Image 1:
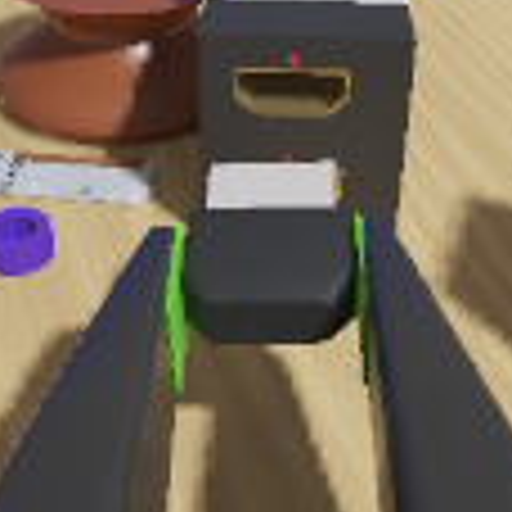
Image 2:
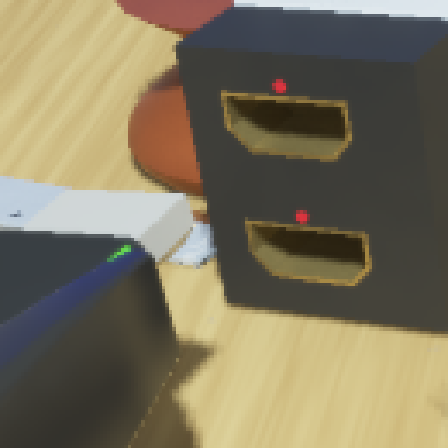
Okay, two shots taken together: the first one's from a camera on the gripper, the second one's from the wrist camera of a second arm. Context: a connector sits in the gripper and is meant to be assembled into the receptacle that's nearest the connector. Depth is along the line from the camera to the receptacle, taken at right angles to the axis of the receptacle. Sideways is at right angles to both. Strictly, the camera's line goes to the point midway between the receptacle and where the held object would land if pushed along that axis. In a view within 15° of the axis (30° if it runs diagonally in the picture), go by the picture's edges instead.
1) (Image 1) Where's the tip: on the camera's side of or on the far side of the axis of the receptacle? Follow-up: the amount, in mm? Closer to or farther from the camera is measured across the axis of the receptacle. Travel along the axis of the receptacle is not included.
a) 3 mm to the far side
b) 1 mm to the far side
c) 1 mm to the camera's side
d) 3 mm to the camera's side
d
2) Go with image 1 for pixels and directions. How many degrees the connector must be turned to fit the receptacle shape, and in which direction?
4° clockwise
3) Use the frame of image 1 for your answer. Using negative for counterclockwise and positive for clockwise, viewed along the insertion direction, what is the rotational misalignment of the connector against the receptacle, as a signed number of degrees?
-4°
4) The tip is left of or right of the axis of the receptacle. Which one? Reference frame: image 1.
left
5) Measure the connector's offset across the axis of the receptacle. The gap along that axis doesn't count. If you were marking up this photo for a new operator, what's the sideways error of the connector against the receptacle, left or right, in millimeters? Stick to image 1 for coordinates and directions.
Left, 4 mm
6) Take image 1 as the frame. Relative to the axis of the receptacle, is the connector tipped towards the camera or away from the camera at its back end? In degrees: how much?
away, 4°
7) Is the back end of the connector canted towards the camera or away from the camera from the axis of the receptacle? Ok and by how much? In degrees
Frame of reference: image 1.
away, 4°
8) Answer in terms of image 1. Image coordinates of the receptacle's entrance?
[291, 92]
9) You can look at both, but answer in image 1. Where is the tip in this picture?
[273, 182]
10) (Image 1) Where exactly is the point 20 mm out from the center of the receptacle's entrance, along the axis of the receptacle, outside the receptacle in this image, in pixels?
[292, 138]
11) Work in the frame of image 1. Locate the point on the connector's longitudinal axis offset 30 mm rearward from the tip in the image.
[269, 291]
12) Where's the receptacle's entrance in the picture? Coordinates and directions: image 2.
[287, 126]
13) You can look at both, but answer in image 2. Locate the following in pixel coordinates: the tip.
[135, 215]
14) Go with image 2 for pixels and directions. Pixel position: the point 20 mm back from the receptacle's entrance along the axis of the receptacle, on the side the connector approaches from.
[227, 176]
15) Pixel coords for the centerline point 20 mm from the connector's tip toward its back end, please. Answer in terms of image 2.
[58, 284]
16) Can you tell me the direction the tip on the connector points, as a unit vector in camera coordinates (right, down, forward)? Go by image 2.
[0.38, -0.57, 0.73]
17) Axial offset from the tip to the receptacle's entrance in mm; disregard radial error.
40 mm
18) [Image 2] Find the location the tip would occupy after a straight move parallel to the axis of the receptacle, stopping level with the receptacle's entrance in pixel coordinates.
[265, 111]
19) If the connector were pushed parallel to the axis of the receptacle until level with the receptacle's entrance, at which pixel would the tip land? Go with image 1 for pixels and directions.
[274, 81]
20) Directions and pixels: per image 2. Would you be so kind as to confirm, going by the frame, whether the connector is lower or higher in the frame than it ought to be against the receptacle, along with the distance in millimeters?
Higher, 4 mm
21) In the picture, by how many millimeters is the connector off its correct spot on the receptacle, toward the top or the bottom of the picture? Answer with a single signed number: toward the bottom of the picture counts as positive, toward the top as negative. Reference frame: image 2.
-4 mm
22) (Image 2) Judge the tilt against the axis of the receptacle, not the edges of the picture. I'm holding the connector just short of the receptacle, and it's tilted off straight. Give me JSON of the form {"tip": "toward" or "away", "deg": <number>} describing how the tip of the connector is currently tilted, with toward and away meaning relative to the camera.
{"tip": "toward", "deg": 3}
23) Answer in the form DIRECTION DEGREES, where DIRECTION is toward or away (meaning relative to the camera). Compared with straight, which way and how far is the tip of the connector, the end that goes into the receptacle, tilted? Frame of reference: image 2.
toward 3
